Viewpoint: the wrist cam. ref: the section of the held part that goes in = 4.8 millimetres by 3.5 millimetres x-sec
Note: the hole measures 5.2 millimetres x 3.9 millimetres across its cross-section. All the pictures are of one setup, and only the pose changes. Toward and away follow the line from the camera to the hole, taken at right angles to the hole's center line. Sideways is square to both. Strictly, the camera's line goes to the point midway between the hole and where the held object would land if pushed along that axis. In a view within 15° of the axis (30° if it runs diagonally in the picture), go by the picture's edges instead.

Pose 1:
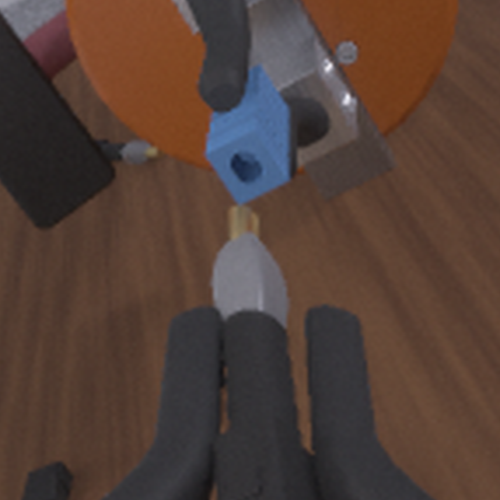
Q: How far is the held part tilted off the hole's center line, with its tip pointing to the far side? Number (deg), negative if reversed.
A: -5
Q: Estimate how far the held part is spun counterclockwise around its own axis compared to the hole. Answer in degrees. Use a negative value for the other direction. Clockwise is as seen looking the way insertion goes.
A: 1
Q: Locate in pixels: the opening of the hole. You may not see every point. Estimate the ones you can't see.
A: (246, 168)

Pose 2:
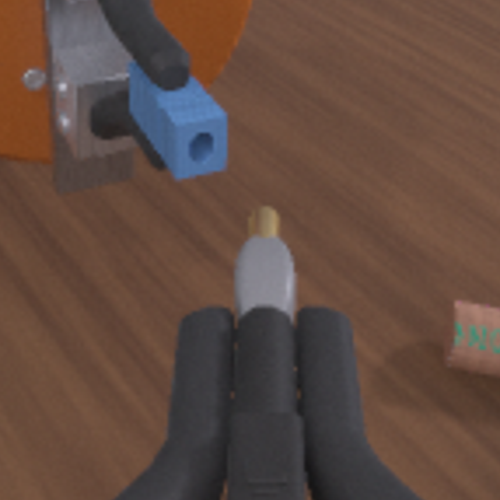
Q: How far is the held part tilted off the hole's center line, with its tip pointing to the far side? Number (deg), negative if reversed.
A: 13
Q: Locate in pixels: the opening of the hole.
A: (201, 147)

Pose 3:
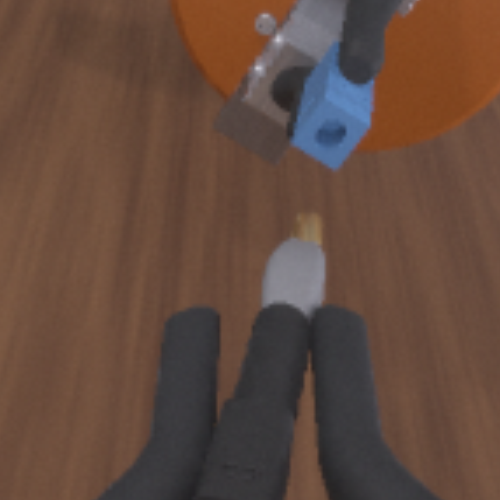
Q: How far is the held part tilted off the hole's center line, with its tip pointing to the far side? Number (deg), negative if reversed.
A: -1
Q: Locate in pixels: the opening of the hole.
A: (330, 135)

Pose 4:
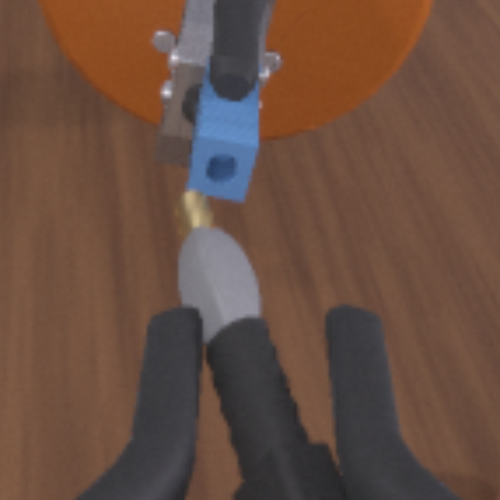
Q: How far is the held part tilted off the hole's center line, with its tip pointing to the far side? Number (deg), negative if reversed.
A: -9
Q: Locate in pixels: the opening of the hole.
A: (221, 169)
